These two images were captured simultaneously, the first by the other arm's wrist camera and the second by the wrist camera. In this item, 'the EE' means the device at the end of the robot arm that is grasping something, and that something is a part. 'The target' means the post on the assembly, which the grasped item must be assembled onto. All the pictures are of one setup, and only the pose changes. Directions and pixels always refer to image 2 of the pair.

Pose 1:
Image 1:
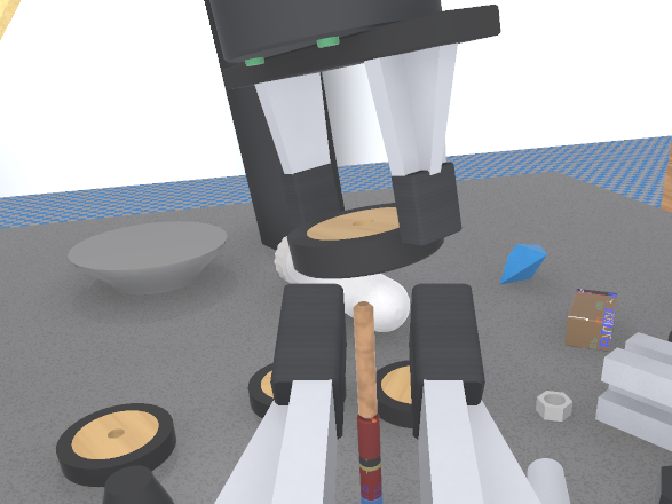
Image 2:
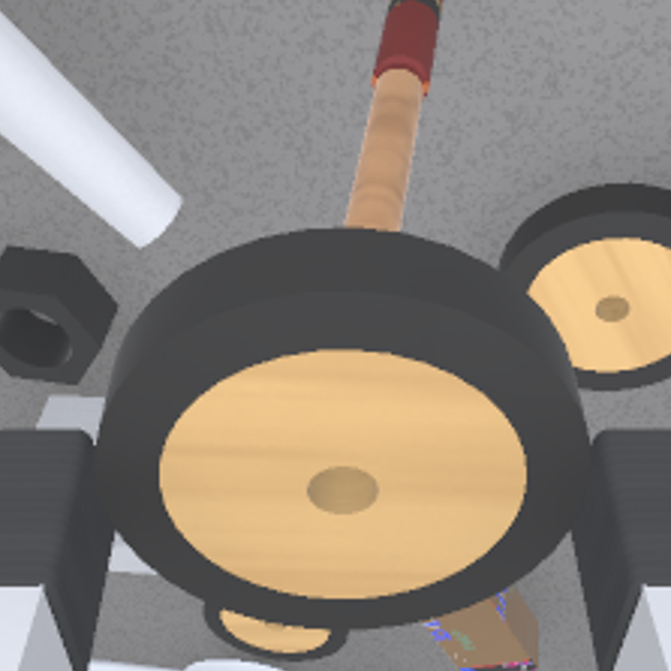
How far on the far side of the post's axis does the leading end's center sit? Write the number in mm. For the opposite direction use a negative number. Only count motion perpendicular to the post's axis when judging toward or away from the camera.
3

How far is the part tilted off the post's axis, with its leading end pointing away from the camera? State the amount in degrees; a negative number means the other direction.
5.1

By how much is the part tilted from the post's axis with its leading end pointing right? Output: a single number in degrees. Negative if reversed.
-7.4

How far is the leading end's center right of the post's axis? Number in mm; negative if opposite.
1
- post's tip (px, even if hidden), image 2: (359, 292)
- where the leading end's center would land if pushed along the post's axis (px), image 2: (362, 316)

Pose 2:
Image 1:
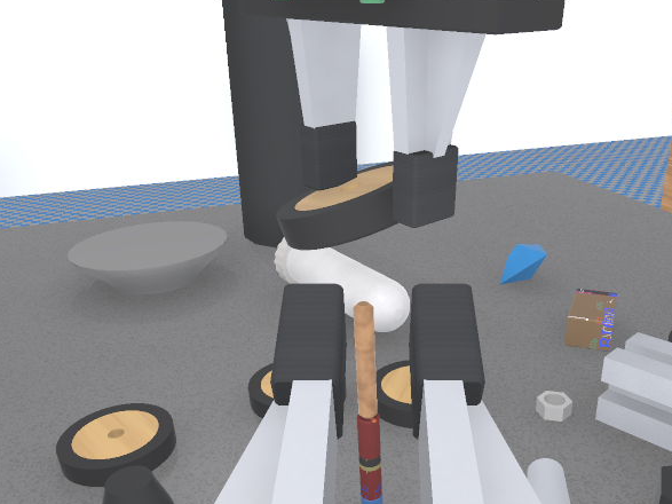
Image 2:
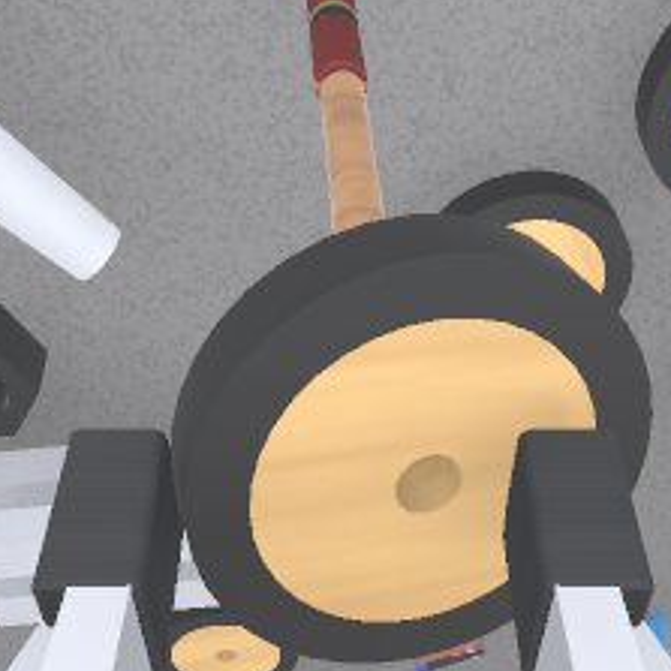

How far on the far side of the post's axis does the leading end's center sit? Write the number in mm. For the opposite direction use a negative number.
2

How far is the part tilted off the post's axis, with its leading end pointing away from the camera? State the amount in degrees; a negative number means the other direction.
10.4

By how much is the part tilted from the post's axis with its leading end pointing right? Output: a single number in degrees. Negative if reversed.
-13.8

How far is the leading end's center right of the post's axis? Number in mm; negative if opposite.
1
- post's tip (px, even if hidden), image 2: (363, 259)
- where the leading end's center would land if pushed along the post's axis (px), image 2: (374, 271)

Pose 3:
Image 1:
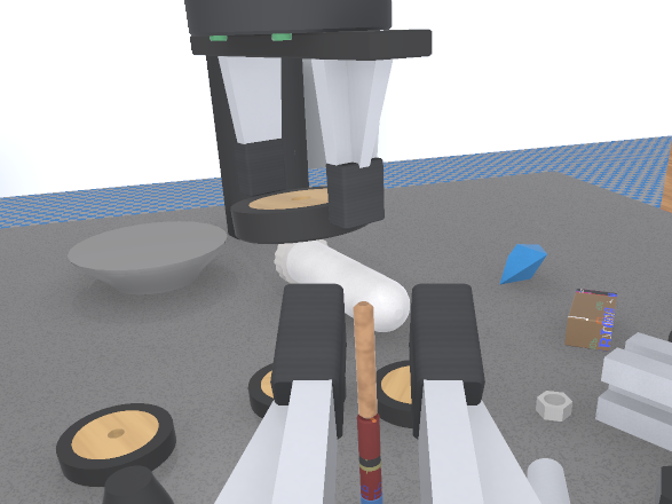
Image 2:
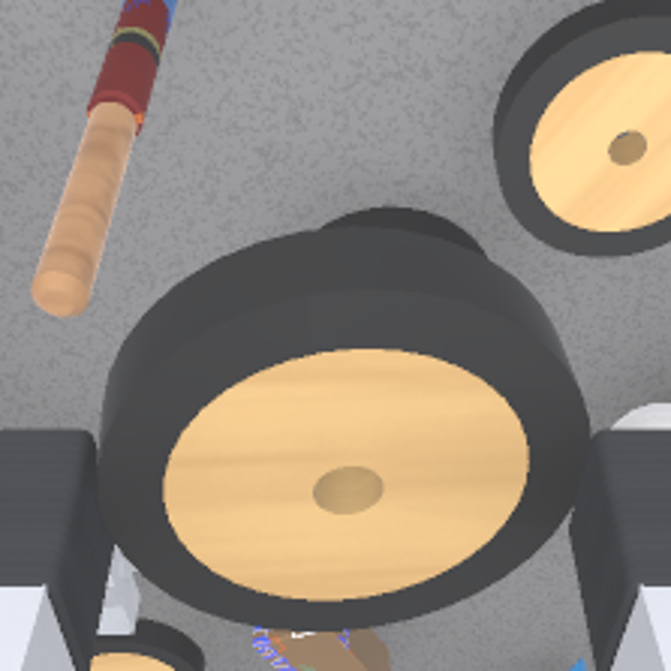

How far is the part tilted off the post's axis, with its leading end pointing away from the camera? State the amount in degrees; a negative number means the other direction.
1.6

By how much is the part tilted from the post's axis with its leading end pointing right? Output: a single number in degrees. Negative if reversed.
-6.1

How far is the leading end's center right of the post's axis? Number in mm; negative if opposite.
29
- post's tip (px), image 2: (57, 302)
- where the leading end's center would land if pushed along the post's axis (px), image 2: (338, 311)

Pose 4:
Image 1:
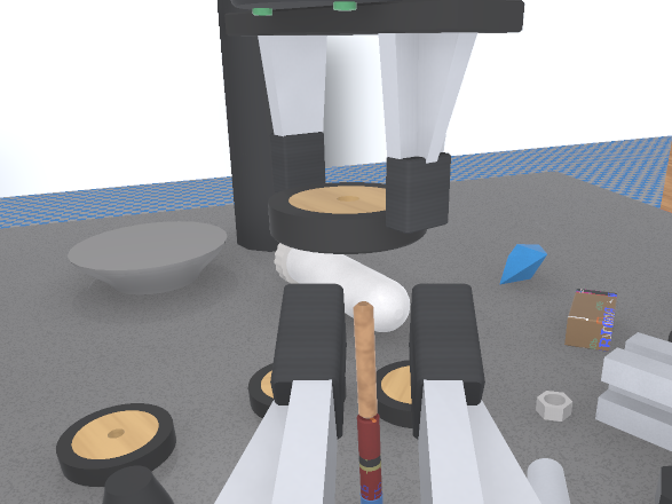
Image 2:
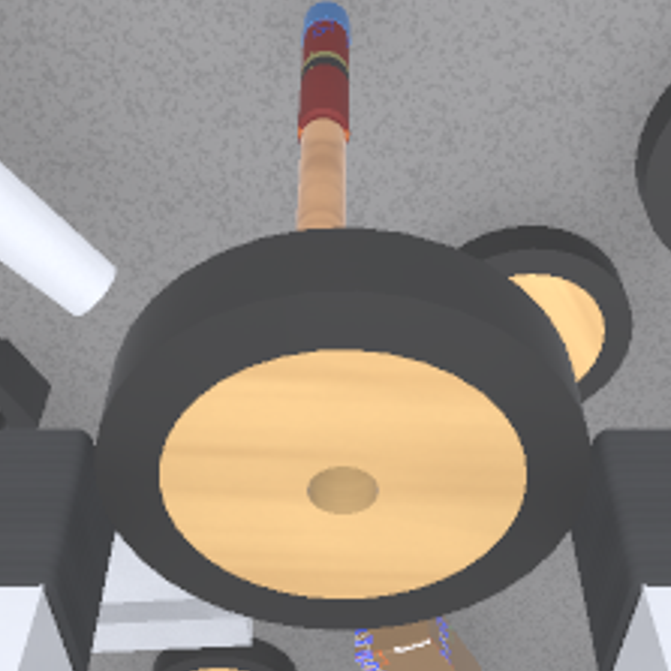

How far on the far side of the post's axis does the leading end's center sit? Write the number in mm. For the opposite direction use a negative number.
-2

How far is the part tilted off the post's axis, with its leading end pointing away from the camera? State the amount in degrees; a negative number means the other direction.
-2.1

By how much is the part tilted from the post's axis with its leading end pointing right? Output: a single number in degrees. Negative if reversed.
0.0

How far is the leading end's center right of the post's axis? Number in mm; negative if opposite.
3
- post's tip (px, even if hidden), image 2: (318, 301)
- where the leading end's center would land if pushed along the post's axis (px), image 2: (343, 287)

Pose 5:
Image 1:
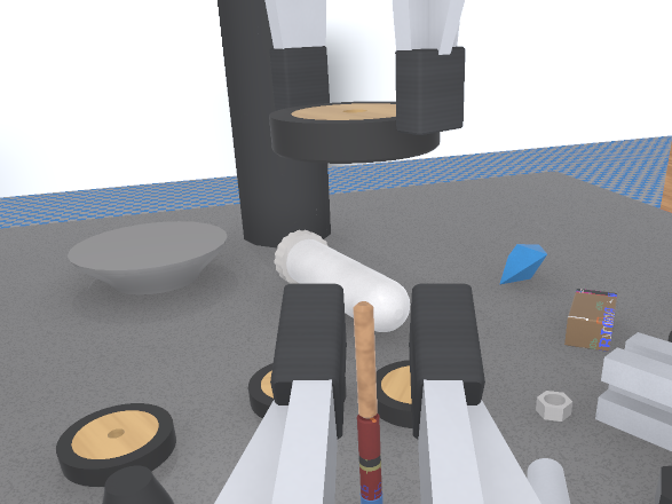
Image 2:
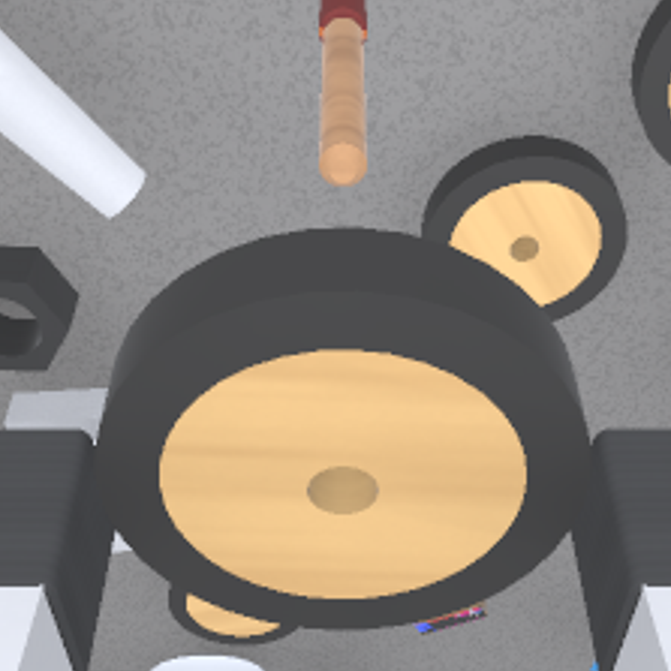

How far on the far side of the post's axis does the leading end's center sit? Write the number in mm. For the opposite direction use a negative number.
0

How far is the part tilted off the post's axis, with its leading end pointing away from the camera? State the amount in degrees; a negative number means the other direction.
0.0

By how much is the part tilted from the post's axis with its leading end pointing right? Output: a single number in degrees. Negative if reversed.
0.0

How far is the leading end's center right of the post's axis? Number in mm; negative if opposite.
0
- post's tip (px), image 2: (343, 171)
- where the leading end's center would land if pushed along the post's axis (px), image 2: (343, 171)
